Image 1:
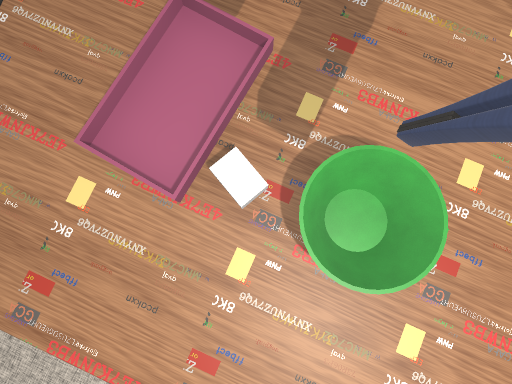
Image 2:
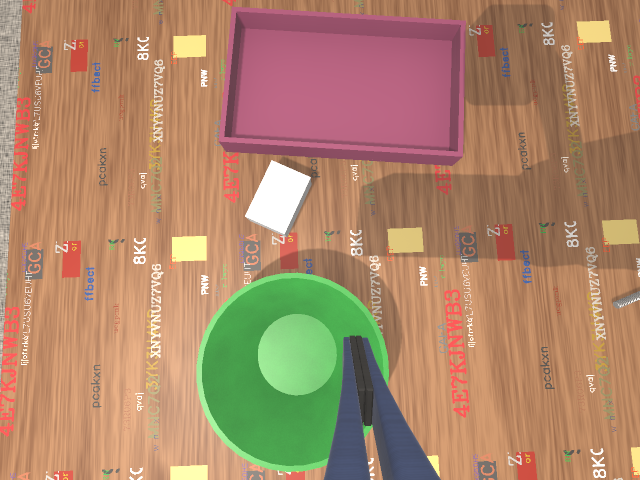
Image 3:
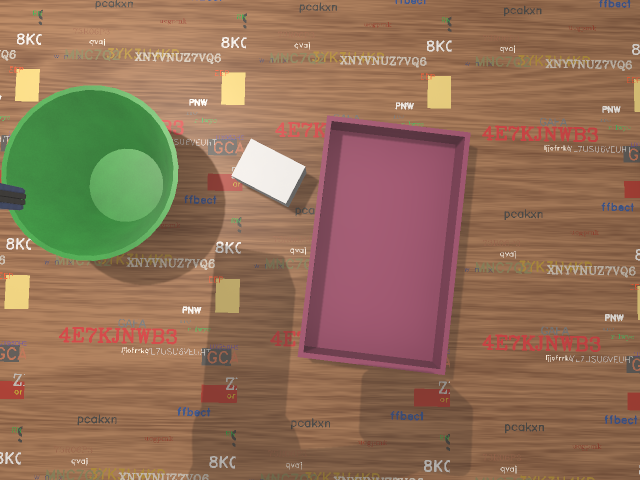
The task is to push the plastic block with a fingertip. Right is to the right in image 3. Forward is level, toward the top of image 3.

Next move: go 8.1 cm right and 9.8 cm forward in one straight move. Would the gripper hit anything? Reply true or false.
false
